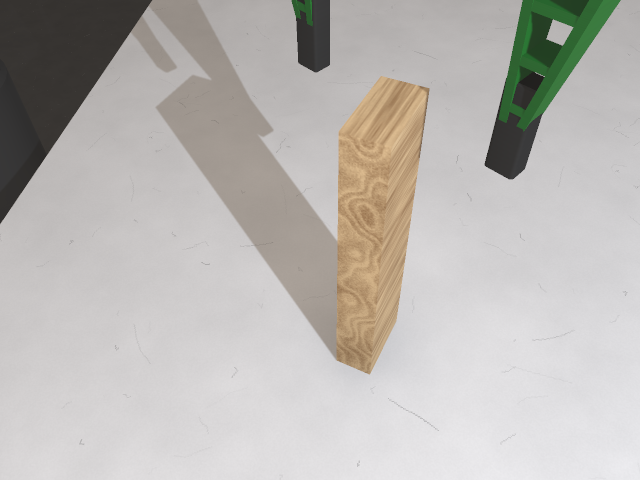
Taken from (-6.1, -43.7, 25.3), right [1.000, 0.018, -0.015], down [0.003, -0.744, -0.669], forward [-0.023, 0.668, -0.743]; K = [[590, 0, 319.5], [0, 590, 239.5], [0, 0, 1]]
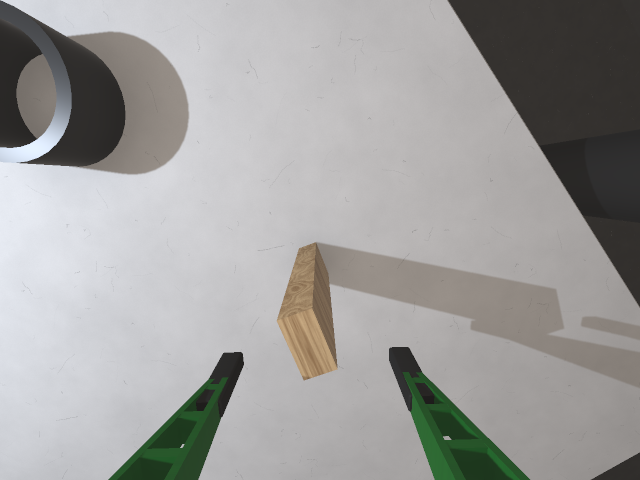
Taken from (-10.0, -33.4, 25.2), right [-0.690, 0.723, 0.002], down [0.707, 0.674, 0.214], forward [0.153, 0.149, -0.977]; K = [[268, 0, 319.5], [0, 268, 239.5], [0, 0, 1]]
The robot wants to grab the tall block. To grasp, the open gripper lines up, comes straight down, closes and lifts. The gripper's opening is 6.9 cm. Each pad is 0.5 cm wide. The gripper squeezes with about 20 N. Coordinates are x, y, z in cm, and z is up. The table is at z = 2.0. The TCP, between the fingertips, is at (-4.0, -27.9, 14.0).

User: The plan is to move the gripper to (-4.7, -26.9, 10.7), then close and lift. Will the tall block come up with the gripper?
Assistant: No

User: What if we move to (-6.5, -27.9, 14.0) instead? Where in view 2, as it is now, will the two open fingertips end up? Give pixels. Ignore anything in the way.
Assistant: (279, 323) and (429, 318)

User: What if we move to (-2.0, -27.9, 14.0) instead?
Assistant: (217, 384) and (358, 380)

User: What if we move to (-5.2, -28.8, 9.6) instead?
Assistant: (265, 291) and (375, 287)

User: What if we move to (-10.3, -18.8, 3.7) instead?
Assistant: (404, 298) and (484, 296)
